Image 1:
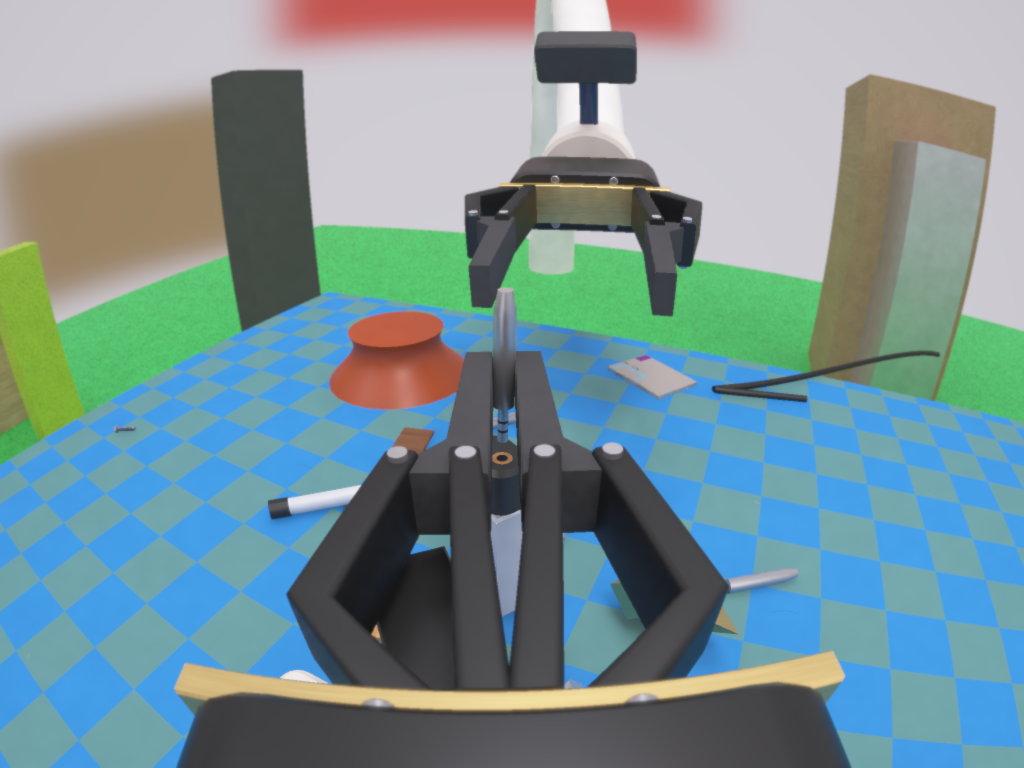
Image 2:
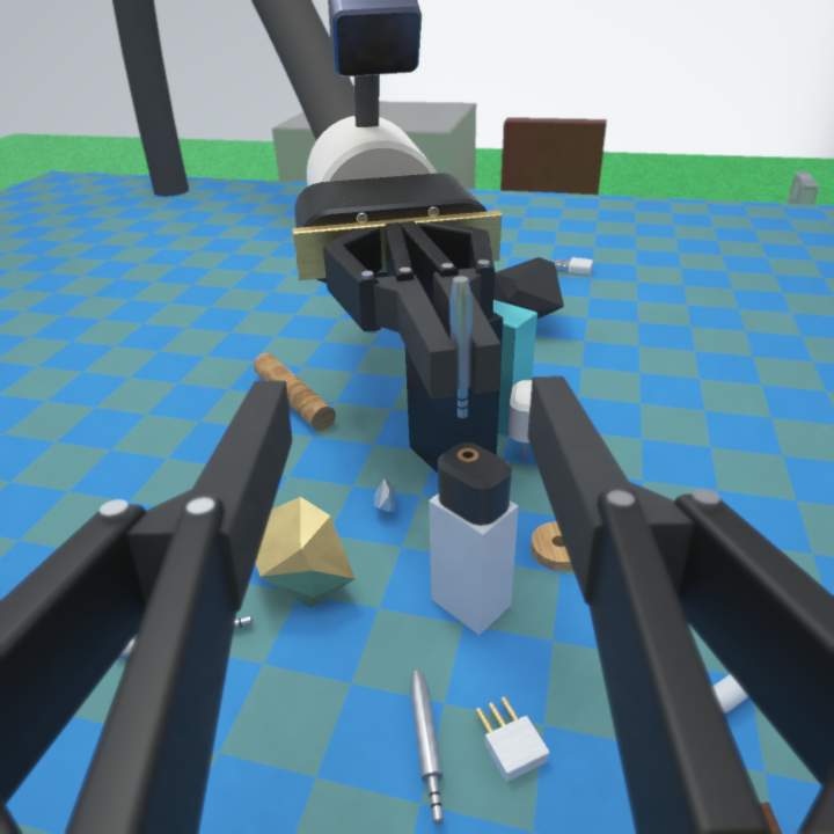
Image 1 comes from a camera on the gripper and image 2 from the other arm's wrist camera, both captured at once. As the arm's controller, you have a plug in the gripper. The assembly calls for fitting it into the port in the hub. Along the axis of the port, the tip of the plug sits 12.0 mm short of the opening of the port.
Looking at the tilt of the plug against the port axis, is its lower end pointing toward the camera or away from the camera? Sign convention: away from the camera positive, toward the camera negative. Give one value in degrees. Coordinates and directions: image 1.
0
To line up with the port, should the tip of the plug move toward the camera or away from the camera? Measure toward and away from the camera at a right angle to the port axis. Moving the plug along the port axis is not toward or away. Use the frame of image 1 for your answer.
away
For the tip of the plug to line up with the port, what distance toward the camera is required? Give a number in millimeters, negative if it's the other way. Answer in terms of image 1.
-7.2
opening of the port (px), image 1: (502, 458)
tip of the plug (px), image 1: (502, 441)
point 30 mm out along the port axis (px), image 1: (501, 383)
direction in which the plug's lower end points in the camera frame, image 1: [-0.02, 0.89, 0.46]
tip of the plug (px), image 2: (462, 416)
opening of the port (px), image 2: (468, 454)
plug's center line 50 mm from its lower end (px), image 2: (460, 286)
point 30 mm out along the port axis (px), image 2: (469, 384)
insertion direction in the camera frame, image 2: [0.03, 0.82, 0.57]
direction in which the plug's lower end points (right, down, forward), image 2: [0.05, 0.82, 0.58]
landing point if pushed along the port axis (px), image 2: (462, 443)
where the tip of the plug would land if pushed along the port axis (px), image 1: (502, 470)
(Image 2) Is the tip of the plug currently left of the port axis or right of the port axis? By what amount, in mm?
left, 2.1 mm
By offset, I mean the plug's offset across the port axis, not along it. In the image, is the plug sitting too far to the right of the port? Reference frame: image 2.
No
